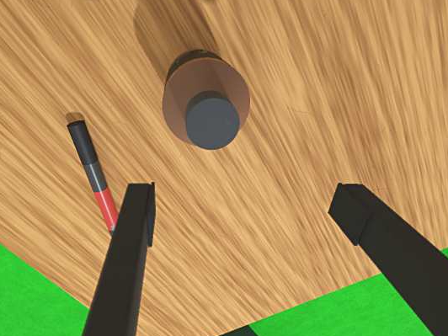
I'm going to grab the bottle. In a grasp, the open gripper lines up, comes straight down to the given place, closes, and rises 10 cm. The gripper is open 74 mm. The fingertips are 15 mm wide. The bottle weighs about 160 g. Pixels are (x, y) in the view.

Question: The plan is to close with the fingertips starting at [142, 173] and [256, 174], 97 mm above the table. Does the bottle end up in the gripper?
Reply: No
